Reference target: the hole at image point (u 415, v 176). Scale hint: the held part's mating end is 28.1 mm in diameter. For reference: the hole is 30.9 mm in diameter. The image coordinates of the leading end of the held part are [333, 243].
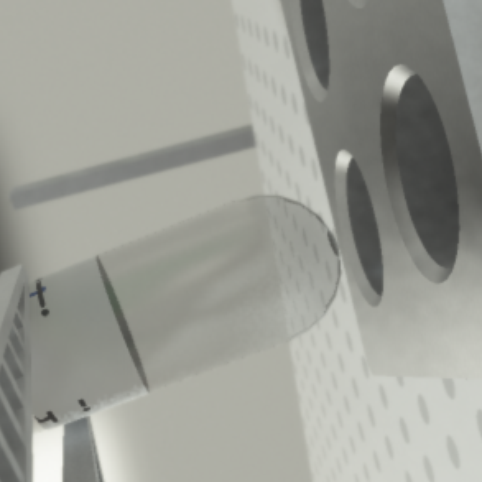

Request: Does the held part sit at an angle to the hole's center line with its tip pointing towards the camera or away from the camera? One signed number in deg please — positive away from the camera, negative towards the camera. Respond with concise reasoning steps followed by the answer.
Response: If it were straight, the held part would be seen about 79° from end-on
It's seen about 78° from end-on
Its tail end leans 79 - 78 = 1° towards the camera, so its tip points away from the camera
Answer: 1
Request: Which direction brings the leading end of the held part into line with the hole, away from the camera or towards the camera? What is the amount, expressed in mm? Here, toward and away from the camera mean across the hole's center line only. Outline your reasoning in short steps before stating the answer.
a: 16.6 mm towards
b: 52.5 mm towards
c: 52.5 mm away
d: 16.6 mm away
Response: Tip at [333, 243], hole at [415, 176]
Gap along the axis ≈ 11.2 mm
Pushed straight in, it lands at [396, 228]
Its miss has a component of 28.6 px away from the camera
Scale that way ≈ 1.72 px/mm
Offset = 28.6 / 1.72 = 16.6 mm
Answer: a
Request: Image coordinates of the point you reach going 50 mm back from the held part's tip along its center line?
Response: [80, 340]
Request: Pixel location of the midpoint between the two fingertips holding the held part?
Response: [47, 344]
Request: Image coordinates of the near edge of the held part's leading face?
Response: [336, 242]
